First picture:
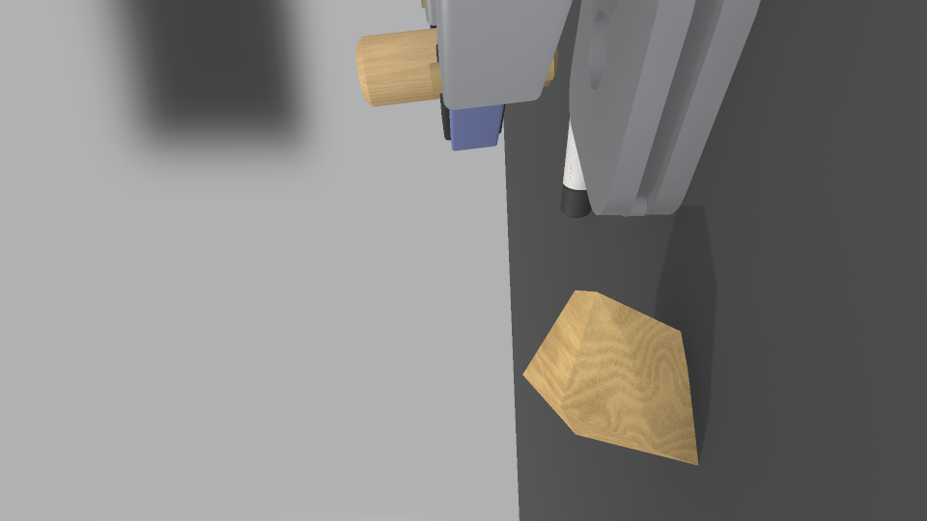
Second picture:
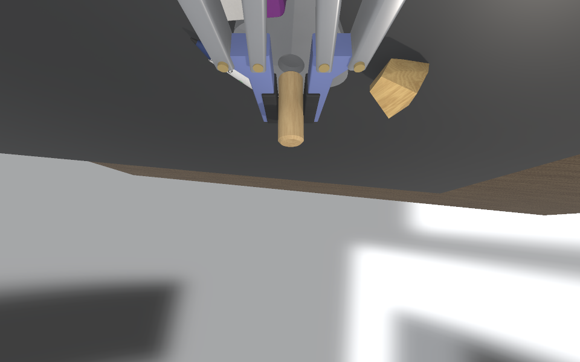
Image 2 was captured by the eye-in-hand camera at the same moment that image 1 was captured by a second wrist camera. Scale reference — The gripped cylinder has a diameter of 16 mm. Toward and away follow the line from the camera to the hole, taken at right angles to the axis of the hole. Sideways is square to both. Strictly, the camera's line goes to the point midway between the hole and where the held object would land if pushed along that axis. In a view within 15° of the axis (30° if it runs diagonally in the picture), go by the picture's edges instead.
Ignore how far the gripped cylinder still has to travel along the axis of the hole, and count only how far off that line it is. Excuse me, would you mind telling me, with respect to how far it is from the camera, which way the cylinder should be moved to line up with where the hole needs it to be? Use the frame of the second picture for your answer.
Farther from the camera
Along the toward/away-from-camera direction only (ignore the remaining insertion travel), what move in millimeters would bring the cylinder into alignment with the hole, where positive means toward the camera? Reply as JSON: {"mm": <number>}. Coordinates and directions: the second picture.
{"mm": -2.0}
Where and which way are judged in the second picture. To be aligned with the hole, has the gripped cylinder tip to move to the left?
Yes
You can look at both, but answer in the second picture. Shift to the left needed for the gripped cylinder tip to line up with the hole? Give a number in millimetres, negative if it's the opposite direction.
+0.9
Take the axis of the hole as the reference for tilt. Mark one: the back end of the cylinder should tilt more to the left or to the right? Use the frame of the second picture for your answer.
left
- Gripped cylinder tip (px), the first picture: (551,50)
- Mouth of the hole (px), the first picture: (597,51)
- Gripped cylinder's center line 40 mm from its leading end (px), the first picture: (385,70)
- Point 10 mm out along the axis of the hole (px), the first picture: (556,51)
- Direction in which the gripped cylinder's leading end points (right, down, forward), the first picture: [0.99, -0.13, 0.03]
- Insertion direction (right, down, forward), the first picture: [1.00, -0.01, 0.01]
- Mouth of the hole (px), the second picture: (291,64)
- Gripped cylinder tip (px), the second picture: (290,77)
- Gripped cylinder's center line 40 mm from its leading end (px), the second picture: (290,134)
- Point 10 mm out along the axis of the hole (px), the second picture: (289,77)
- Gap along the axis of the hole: 11.4 mm
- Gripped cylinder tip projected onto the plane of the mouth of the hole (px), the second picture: (292,63)
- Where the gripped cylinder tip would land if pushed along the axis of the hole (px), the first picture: (599,50)
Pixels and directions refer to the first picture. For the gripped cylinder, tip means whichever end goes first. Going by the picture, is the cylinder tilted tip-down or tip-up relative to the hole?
tip-up
